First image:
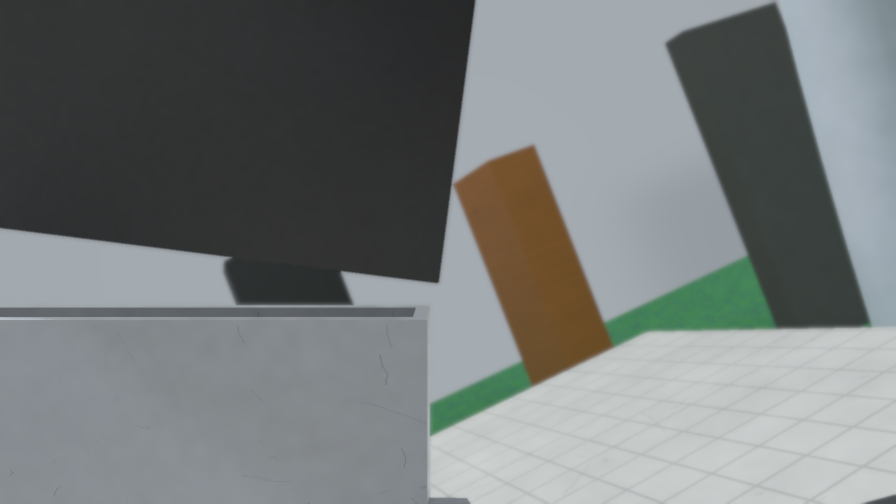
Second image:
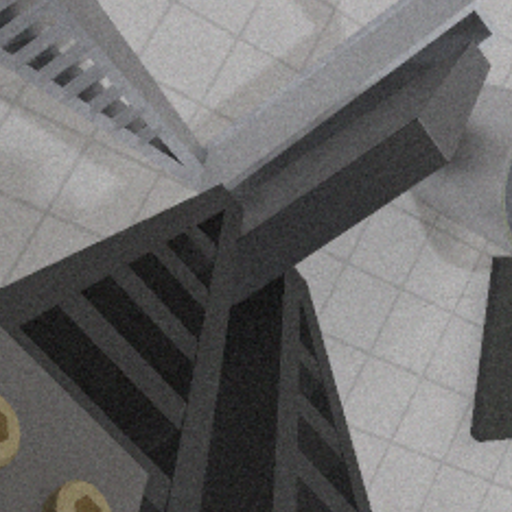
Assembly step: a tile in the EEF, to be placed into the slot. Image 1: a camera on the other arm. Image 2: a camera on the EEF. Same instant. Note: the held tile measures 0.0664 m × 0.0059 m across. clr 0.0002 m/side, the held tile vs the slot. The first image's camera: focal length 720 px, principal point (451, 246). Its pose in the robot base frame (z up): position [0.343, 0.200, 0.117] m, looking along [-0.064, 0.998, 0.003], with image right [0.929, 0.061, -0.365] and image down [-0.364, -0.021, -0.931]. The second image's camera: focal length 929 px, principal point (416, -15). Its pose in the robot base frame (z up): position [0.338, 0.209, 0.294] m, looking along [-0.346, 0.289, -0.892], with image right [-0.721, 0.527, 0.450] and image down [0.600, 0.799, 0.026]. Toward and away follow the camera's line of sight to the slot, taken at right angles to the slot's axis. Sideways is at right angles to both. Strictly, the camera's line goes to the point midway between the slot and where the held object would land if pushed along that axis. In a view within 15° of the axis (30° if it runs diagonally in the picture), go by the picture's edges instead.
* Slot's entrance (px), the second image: (348, 121)
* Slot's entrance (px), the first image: (112, 312)
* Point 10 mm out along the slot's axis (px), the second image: (351, 139)
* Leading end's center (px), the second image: (339, 150)
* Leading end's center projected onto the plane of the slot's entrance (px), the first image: (145, 310)
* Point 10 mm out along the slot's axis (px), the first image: (109, 221)
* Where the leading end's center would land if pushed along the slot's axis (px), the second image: (338, 134)
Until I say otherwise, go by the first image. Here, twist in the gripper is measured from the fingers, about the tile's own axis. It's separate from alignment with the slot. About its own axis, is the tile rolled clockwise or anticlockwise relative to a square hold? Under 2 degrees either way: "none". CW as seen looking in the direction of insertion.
none
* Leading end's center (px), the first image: (142, 236)
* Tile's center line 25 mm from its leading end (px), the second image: (305, 185)
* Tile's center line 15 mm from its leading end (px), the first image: (139, 101)
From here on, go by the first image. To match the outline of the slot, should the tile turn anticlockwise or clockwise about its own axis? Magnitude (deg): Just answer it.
1 degree anticlockwise
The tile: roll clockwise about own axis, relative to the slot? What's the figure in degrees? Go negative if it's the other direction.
1
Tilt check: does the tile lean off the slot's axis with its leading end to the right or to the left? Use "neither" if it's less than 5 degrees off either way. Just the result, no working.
neither
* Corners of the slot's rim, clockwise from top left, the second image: (204, 209), (474, 9), (492, 34), (224, 232)
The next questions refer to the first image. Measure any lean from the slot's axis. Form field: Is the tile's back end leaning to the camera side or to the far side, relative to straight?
The back end leans 17° to the camera side.
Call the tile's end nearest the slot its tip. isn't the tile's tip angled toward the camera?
no
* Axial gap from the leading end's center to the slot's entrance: 8.3 mm
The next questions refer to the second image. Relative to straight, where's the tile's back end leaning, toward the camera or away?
It's leaning toward the camera.
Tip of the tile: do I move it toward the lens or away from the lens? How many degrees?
Toward the lens, 10°
